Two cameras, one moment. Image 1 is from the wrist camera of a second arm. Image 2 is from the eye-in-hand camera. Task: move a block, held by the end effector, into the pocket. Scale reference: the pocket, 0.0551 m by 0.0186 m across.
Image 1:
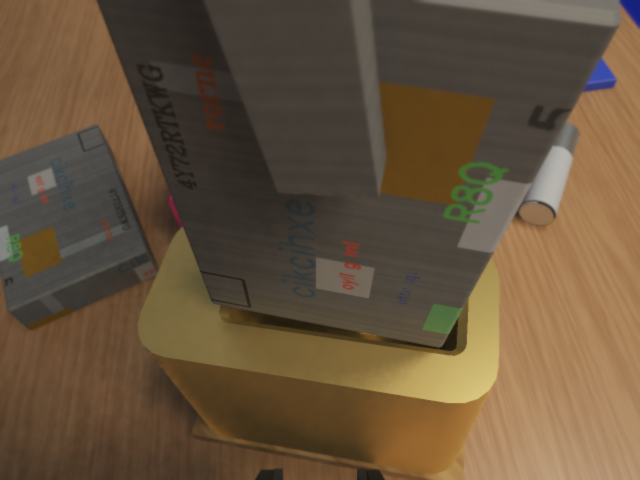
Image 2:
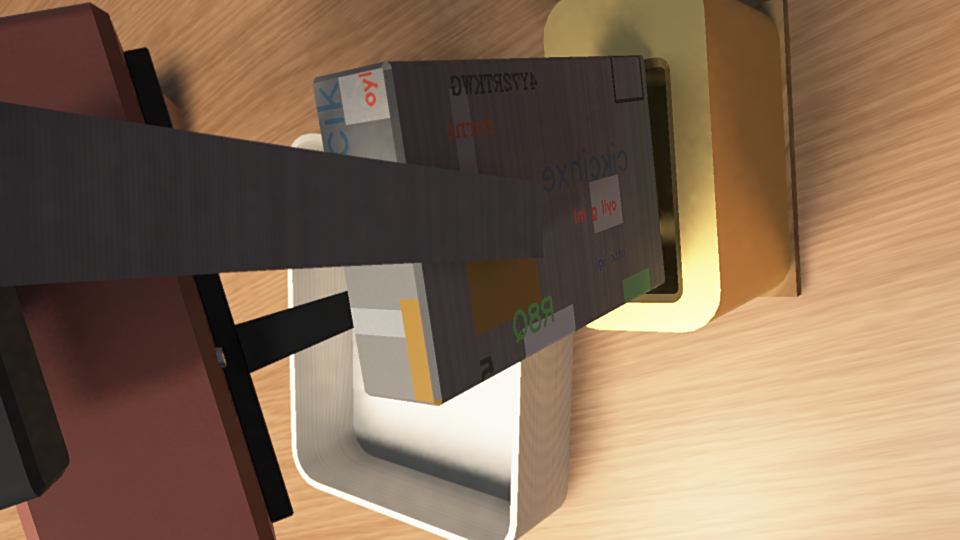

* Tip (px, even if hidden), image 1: (331, 292)
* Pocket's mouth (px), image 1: (343, 296)
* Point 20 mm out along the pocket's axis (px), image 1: (339, 250)
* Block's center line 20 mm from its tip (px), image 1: (333, 249)
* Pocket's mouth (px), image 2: (632, 184)
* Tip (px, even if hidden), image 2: (622, 174)
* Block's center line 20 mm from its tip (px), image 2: (580, 185)
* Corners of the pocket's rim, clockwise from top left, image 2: (591, 77), (661, 64), (675, 295), (606, 295)
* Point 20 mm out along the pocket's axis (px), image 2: (595, 188)
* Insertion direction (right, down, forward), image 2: [0.58, -0.12, 0.81]
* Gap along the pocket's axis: 3.1 mm
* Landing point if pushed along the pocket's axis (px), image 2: (628, 174)
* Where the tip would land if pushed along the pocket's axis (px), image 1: (331, 299)
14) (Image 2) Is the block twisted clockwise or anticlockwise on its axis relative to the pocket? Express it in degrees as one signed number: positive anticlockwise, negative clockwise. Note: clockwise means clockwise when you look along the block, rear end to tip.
-1
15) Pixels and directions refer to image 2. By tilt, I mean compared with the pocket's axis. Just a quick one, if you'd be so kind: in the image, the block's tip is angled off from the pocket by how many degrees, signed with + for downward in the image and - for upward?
-6°
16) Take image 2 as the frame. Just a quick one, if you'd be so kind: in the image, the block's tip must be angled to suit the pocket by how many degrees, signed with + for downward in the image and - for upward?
+6°
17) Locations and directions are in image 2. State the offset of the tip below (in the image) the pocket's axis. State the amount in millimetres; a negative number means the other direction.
-2.7
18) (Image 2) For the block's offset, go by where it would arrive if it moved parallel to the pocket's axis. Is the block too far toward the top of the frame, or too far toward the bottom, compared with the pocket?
Too far toward the top
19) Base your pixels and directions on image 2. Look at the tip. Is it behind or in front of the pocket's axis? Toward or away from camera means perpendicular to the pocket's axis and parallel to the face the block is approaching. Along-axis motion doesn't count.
Behind
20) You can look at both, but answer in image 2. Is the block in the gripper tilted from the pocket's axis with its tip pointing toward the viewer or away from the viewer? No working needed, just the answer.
Toward
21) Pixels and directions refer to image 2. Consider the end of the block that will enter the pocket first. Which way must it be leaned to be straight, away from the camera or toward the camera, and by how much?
Away from the camera, 3°
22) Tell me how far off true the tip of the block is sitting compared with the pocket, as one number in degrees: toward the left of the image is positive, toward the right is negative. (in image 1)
5°
